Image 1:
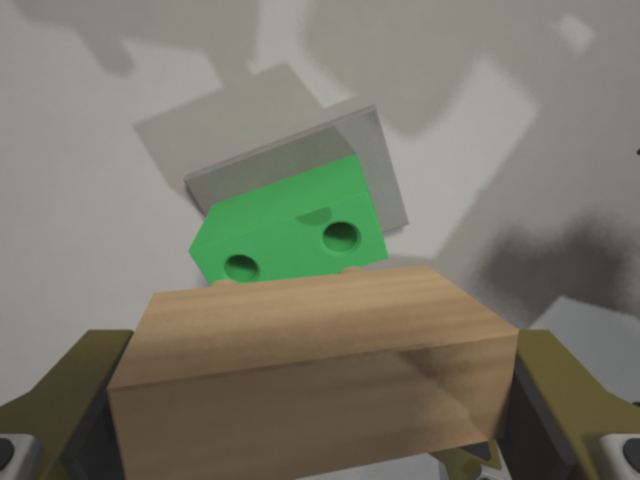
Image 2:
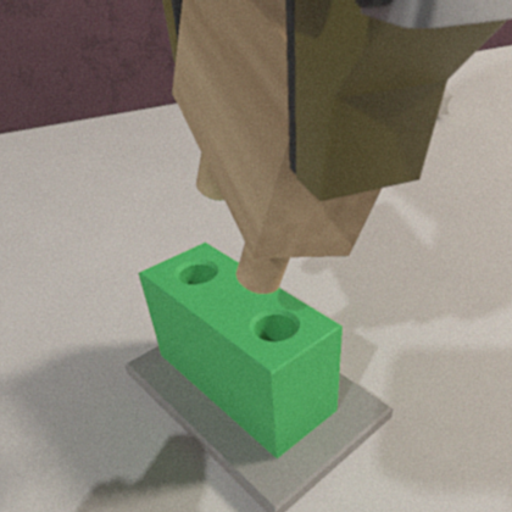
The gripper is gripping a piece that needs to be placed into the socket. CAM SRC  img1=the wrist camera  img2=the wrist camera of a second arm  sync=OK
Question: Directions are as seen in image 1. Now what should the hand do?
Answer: Swing the piece's tail end 10° left and 16° away from the camera, pivoting on its leading end. Turn it 20° counterclockwise, as seen from its tail end. Shift the piece 1.3 mm left and 2.0 mm away from the camera. Then push it straight in.

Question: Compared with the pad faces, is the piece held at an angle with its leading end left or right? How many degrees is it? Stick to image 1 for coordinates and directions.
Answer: 12° left

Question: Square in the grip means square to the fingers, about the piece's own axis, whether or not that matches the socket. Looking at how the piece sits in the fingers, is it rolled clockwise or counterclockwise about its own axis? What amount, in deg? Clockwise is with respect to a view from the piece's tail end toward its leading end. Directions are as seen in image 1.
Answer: 2° counterclockwise
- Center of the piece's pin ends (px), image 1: [290, 289]
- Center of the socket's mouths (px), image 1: [288, 255]
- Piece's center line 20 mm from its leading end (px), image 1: [305, 332]
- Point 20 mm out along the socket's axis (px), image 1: [283, 303]
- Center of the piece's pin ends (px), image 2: [234, 232]
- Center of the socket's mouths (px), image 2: [232, 296]
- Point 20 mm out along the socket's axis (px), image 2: [223, 219]
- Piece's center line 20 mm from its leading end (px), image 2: [257, 143]
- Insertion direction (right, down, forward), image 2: [0.02, 0.73, 0.68]
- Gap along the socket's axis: 17.4 mm
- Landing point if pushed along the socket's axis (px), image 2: [242, 298]
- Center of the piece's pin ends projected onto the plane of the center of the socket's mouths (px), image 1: [294, 249]
